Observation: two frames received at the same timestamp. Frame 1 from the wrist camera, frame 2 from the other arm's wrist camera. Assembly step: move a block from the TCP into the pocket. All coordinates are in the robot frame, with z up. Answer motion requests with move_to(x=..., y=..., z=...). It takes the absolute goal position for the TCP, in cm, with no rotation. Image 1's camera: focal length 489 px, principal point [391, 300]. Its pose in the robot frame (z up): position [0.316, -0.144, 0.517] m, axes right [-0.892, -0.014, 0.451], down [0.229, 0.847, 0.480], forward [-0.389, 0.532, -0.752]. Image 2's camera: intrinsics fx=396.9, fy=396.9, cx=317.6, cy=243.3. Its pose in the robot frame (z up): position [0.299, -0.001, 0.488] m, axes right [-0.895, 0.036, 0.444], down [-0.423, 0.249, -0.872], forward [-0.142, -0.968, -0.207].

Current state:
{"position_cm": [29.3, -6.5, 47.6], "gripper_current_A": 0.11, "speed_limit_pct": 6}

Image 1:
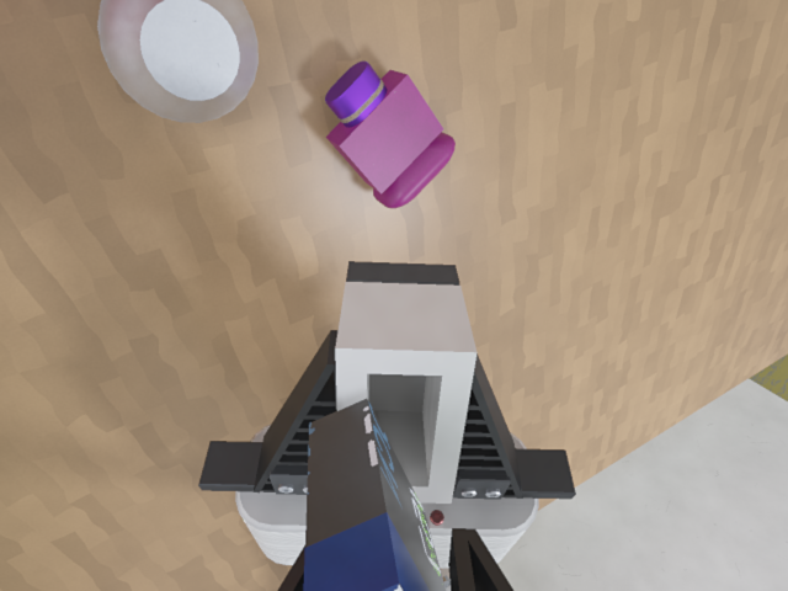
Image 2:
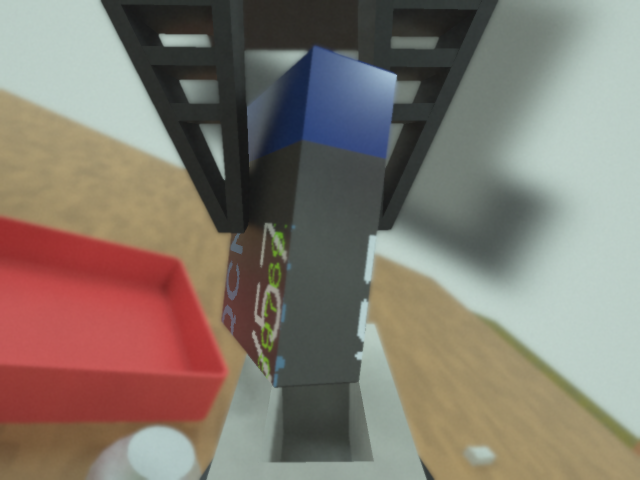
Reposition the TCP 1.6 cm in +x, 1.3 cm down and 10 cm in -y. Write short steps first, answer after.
Now at [29.3, -6.5, 47.6]
Move by [1.6, -10.0, -1.3]
x: 29.3 + 1.6 = 30.9
y: -6.5 - 10.0 = -16.5
z: 47.6 - 1.3 = 46.3
Final answer: move_to(x=30.9, y=-16.5, z=46.3)
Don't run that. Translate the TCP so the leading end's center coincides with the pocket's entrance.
move_to(x=28.4, y=-6.6, z=47.2)
